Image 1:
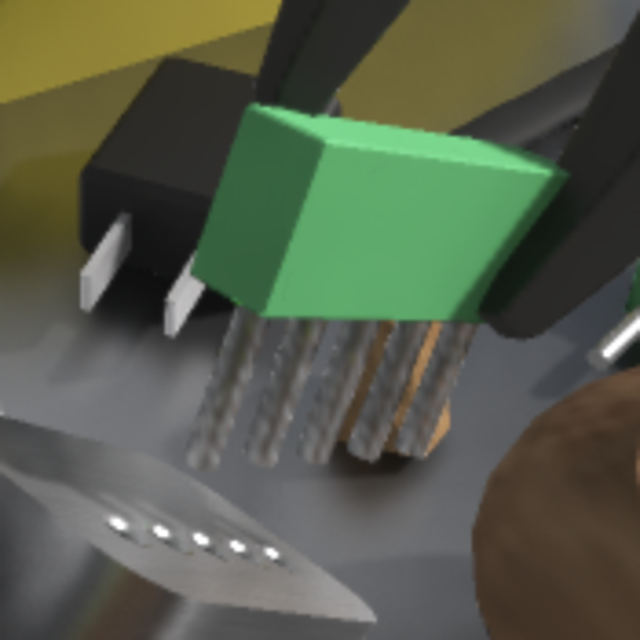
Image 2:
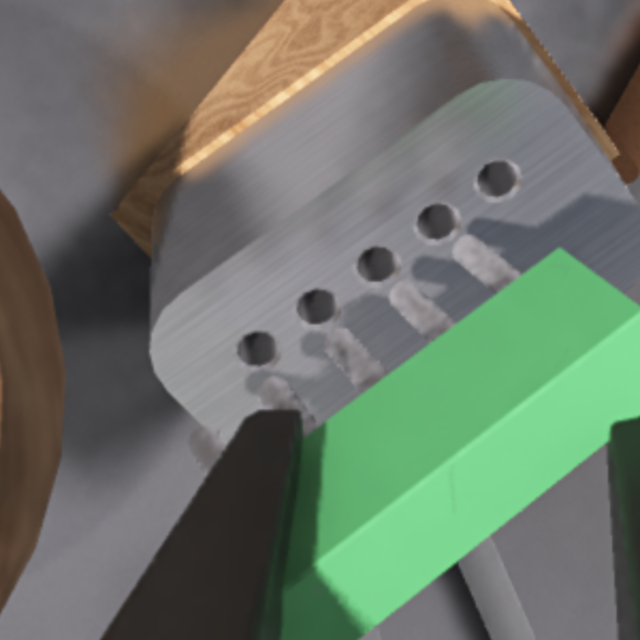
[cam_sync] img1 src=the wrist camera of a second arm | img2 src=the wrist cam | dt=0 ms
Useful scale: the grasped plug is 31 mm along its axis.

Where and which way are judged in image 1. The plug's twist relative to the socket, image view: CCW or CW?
CW

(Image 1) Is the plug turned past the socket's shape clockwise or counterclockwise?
clockwise

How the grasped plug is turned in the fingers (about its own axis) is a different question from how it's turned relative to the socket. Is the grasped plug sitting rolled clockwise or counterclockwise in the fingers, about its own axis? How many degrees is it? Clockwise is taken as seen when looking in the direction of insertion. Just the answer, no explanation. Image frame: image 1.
counterclockwise, 29°

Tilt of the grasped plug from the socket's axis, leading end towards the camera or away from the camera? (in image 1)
away

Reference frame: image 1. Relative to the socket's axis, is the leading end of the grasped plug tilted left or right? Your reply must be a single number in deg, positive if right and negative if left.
10

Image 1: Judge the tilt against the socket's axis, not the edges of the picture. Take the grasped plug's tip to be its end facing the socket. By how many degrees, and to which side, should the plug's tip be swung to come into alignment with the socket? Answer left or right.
10 degrees, left

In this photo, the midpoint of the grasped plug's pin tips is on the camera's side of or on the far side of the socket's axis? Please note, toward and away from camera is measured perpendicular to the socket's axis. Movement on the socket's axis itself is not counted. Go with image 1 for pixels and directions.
far side
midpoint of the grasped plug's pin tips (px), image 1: (311, 456)
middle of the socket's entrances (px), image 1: (208, 546)
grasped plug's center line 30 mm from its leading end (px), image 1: (426, 157)
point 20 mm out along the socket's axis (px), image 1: (320, 364)
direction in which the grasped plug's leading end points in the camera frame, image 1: [-0.28, 0.90, 0.32]
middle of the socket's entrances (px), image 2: (377, 266)
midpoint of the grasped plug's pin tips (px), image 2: (338, 342)
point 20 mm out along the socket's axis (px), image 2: (404, 366)
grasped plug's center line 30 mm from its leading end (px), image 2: (467, 488)
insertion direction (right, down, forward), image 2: [-0.21, -0.36, 0.91]
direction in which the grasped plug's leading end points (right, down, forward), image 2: [-0.46, -0.25, 0.85]
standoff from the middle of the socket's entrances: 1.18 cm
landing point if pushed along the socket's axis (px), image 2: (327, 284)
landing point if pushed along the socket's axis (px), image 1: (246, 560)

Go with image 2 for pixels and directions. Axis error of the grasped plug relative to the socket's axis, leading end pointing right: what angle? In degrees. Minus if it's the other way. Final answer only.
-16

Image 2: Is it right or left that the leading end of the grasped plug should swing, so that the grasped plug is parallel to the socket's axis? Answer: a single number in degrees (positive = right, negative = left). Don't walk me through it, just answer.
16

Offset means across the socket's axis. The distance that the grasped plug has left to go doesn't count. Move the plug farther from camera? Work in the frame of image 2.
No

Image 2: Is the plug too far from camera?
Yes

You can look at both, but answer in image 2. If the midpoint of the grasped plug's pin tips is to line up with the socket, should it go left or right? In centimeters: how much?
right, 0.56 cm

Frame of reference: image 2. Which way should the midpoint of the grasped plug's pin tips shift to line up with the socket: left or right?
right
